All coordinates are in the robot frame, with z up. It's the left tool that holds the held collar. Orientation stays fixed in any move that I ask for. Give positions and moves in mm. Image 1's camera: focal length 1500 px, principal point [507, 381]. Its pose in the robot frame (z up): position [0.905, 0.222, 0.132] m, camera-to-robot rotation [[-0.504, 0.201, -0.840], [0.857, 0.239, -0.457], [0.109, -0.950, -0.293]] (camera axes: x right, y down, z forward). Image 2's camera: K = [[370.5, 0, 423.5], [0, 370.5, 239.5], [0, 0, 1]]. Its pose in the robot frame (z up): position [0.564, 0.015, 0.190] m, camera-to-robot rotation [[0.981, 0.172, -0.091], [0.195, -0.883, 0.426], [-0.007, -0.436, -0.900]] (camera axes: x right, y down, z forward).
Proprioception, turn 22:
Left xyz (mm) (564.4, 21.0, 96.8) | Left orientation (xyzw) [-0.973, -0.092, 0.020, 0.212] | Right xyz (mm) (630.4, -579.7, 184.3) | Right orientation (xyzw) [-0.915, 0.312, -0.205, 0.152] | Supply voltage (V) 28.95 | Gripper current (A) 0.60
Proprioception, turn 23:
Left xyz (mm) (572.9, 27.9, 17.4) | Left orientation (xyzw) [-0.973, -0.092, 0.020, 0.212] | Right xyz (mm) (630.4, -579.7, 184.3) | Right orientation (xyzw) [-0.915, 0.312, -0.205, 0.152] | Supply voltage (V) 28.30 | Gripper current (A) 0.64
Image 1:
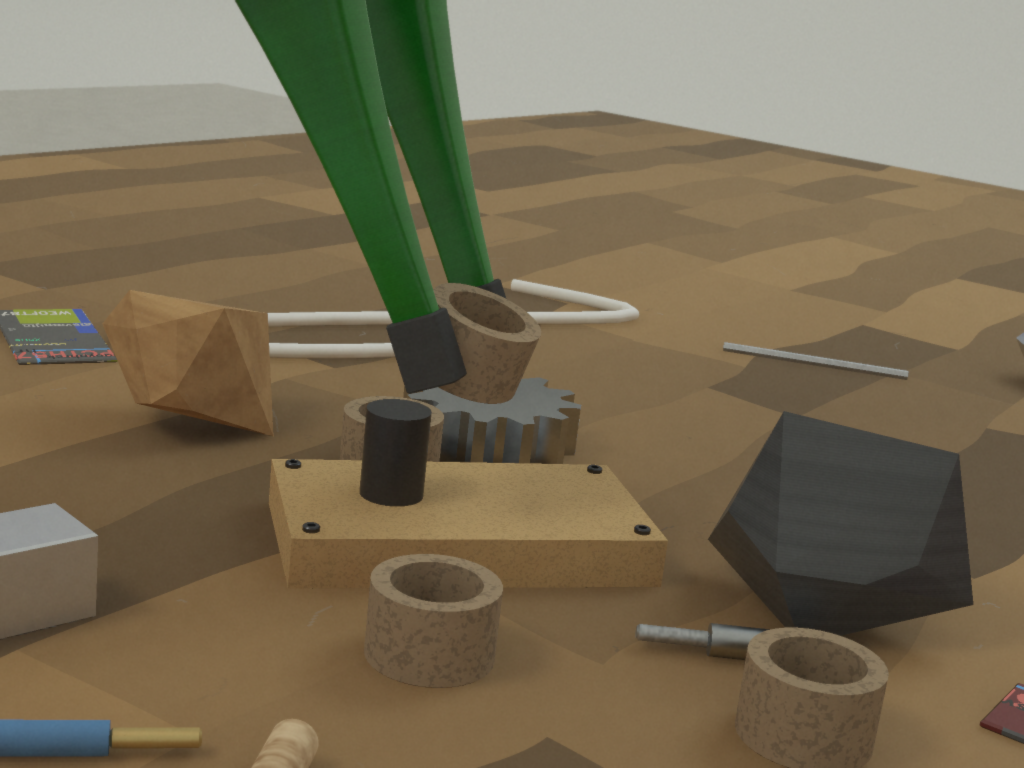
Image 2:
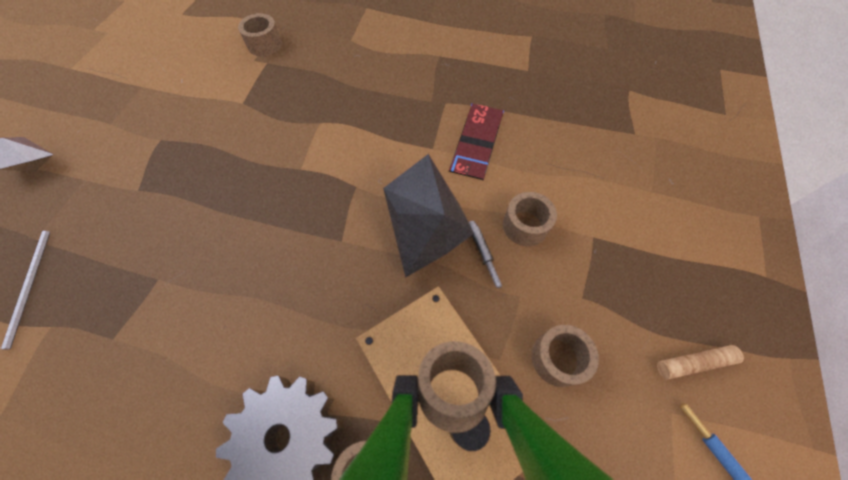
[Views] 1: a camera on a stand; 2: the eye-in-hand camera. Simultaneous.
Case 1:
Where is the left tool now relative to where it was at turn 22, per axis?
(8.5, 6.9, -79.4)
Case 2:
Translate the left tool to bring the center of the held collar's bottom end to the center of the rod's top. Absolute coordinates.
(583.6, 16.1, 6.6)
